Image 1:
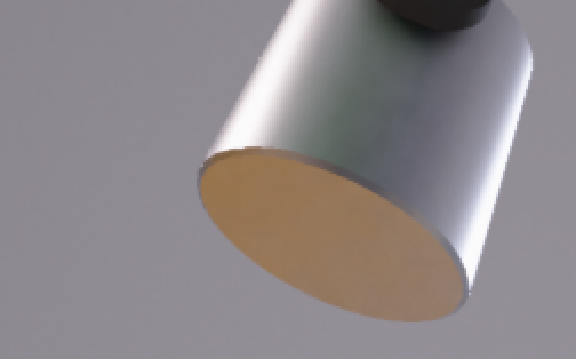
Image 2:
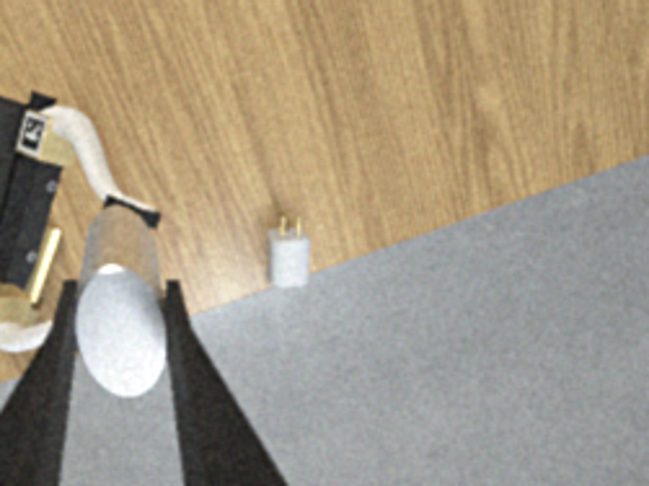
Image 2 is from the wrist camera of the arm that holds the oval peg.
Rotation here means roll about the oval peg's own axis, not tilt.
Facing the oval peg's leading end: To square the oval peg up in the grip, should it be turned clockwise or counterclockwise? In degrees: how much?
Counterclockwise, 9 degrees

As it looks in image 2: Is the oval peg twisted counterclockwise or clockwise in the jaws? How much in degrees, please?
Counterclockwise, 9 degrees
